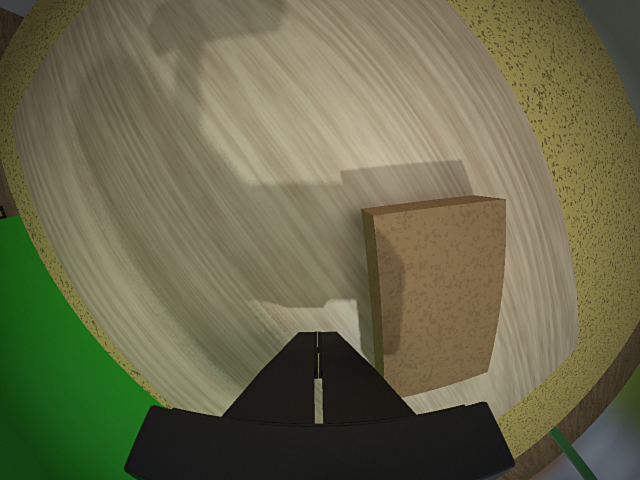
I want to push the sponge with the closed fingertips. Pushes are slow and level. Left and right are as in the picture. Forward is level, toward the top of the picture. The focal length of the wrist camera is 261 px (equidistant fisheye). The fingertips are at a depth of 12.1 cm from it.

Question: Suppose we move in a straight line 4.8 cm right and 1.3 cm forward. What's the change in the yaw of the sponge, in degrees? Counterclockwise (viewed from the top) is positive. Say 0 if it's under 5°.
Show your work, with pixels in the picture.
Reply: The push goes from (317, 334) to (415, 306).
In the picture, it goes mostly right.
The center of mass is at (436, 301).
The push's line passes through the center of mass.
Pushing right, through the center of mass, slides it with almost no turn.
Answer: 0
